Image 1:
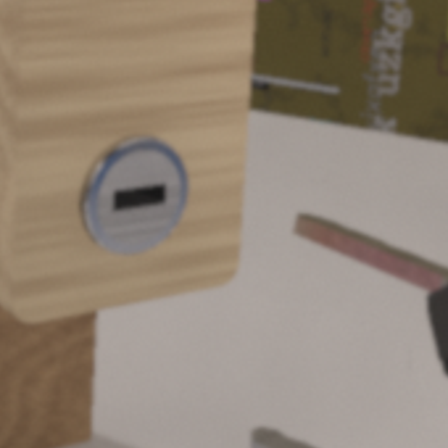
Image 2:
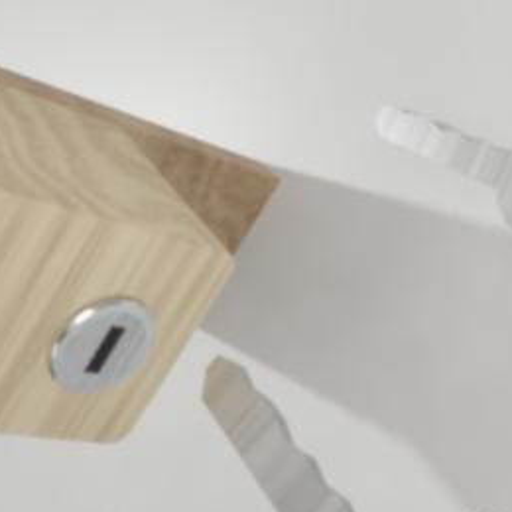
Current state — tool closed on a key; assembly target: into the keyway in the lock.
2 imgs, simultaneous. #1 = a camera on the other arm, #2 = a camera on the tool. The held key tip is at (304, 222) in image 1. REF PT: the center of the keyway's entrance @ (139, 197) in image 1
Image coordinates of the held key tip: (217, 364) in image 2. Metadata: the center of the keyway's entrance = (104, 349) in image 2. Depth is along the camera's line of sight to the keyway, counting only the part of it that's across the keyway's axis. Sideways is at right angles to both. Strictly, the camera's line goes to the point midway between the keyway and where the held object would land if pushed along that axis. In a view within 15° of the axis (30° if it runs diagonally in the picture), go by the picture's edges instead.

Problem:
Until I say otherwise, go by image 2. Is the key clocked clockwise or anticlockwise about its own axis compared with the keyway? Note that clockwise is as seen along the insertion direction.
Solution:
clockwise
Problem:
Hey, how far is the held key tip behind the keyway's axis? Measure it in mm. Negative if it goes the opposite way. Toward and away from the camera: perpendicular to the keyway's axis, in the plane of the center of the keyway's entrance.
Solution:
-8.1
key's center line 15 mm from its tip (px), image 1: (372, 250)
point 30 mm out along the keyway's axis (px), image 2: (195, 496)
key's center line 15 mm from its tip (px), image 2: (273, 442)
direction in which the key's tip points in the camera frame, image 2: [-0.45, -0.41, 0.79]
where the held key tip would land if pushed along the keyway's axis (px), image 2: (149, 273)
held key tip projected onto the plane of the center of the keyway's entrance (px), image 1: (220, 183)
